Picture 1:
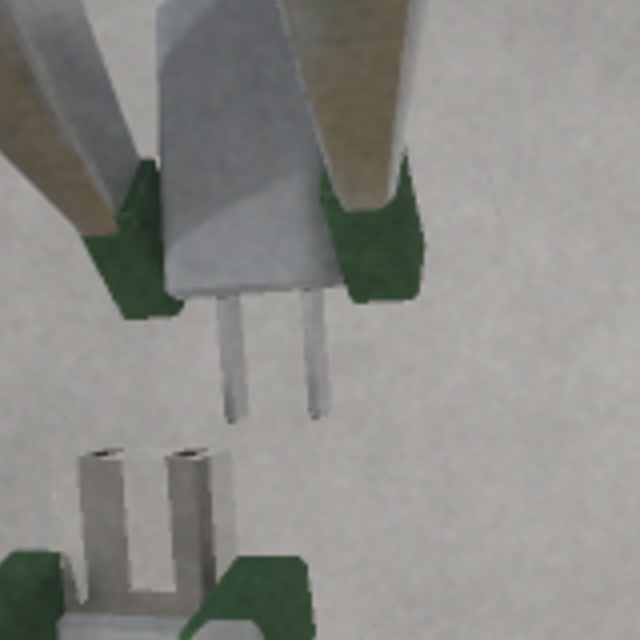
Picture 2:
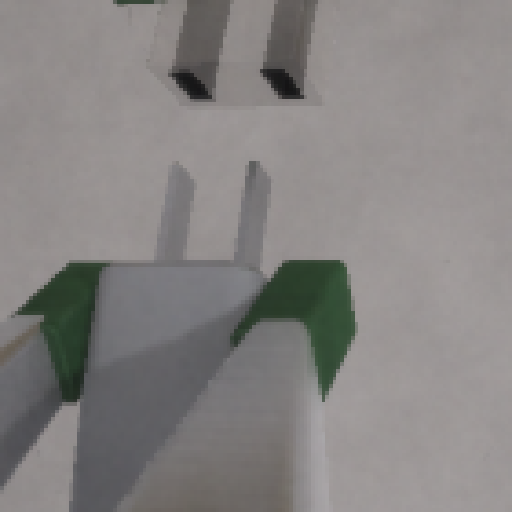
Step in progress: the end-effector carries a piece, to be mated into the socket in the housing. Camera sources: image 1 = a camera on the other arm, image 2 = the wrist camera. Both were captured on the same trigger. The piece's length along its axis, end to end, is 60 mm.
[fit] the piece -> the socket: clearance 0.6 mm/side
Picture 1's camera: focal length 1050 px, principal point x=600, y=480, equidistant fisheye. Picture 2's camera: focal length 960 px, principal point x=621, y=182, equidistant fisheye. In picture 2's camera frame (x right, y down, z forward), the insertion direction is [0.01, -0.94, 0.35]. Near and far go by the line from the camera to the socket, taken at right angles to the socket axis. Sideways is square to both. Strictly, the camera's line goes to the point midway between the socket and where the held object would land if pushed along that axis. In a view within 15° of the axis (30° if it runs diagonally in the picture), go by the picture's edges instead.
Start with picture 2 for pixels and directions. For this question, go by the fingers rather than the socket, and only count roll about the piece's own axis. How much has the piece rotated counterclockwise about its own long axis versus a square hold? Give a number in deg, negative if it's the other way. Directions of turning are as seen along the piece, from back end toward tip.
0
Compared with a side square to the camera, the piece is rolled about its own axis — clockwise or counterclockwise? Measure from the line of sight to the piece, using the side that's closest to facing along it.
Counterclockwise
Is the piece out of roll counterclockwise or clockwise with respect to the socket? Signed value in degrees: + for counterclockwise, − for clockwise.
0
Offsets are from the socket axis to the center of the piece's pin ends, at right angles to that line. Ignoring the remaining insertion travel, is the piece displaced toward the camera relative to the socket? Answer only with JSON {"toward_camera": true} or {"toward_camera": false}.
{"toward_camera": false}
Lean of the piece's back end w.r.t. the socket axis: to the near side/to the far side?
Near side
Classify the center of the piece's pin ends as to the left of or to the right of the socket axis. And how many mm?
0 mm
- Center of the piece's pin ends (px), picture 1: x=278, y=418
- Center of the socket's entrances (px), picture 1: x=143, y=453
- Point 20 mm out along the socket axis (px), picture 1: x=138, y=294
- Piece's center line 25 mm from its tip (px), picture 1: x=266, y=243
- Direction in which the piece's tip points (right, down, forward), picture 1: [0.03, 0.97, 0.22]
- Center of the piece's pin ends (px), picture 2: x=221, y=169
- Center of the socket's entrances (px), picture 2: x=236, y=85
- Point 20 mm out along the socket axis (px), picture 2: x=211, y=238
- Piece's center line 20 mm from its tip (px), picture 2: x=202, y=298
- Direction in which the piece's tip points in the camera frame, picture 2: [-0.02, -0.90, 0.43]
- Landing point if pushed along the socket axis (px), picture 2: x=224, y=154
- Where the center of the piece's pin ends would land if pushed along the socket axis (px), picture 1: x=279, y=435
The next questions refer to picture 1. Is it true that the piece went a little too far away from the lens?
Yes
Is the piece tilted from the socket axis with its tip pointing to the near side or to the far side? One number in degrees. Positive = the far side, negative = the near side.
4
